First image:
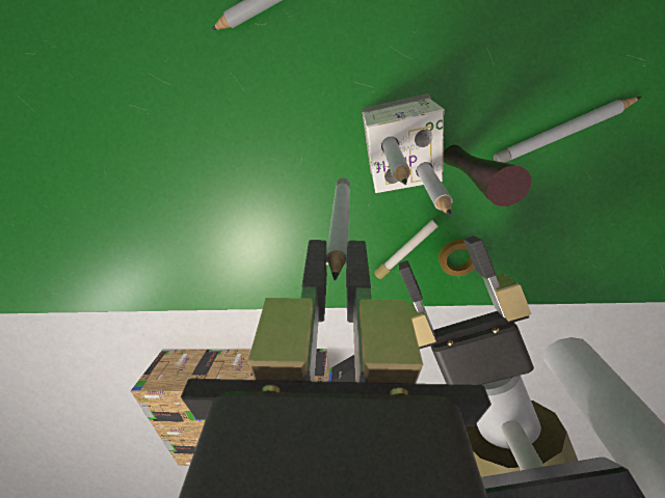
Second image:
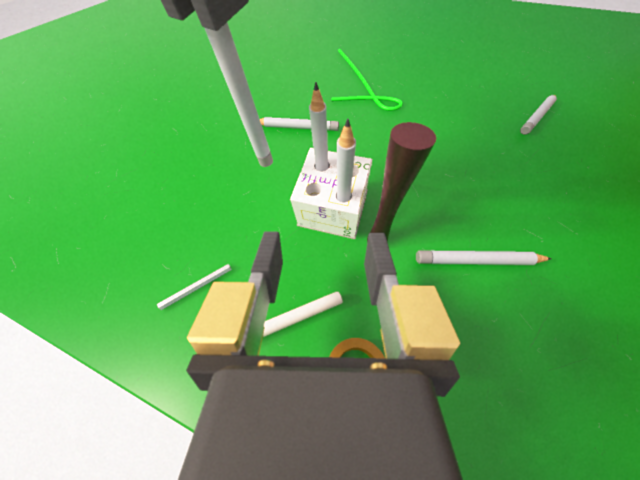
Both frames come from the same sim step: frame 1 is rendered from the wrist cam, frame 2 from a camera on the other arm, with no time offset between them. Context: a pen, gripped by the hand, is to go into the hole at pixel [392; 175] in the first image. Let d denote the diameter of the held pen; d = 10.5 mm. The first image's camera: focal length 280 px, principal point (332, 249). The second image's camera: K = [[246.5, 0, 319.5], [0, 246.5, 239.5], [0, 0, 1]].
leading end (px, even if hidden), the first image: (343, 184)
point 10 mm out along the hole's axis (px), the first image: (394, 181)
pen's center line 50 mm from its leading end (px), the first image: (340, 216)
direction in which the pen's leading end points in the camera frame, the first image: [0.06, -0.58, 0.81]
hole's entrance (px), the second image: (313, 189)
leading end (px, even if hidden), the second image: (266, 162)
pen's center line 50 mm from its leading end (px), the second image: (243, 99)
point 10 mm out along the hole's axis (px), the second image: (312, 181)
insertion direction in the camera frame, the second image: [0.06, 0.40, 0.91]
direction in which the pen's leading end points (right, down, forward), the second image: [0.07, 0.43, 0.90]
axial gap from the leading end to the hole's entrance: 12.9 mm
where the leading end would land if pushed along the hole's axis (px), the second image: (270, 173)
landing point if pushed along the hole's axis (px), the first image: (343, 177)
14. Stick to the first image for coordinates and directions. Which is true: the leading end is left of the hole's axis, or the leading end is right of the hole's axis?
left
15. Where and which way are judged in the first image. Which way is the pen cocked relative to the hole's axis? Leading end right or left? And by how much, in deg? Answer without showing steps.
right, 1°
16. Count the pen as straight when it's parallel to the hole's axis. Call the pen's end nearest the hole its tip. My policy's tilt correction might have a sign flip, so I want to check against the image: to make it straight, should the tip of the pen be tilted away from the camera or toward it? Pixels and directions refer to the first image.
The tip should be tilted toward the camera.
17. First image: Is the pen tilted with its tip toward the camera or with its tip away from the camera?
It's tilted 2° with its tip away from the camera.
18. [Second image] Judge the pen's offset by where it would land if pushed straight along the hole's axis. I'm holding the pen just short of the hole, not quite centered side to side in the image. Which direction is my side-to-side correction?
Rightward.
